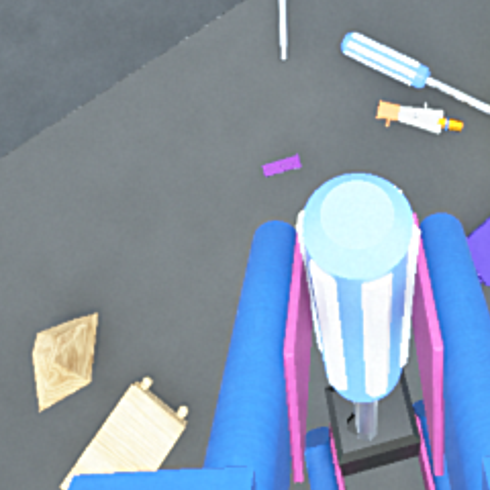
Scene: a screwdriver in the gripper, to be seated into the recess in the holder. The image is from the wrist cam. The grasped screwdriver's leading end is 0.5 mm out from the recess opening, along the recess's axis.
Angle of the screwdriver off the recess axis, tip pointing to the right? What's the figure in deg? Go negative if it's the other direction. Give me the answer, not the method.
-1
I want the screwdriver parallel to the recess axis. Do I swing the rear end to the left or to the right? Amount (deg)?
left, 1°
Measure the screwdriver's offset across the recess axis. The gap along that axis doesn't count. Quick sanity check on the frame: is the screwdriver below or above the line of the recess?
Below
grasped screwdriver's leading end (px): [366, 430]
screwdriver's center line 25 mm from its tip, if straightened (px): [364, 413]
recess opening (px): [357, 423]
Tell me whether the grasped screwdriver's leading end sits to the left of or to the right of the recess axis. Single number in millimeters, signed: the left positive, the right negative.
-3
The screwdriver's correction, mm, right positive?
-3 mm
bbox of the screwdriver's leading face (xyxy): [356, 419, 376, 441]
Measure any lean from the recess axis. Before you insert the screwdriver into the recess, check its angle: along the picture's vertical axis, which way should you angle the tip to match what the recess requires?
Up
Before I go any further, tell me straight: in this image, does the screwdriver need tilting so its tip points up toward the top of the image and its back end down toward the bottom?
Yes
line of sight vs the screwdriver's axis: 12°
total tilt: 4°
